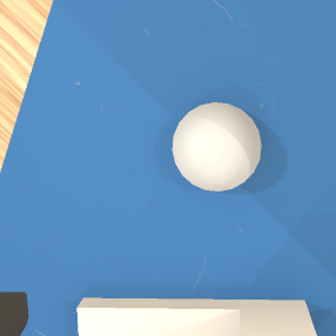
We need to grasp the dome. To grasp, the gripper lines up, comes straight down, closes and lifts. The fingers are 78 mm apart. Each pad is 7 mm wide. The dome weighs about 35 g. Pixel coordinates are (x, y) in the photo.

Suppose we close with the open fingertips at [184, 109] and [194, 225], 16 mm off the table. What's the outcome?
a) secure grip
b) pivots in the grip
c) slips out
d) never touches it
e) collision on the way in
c
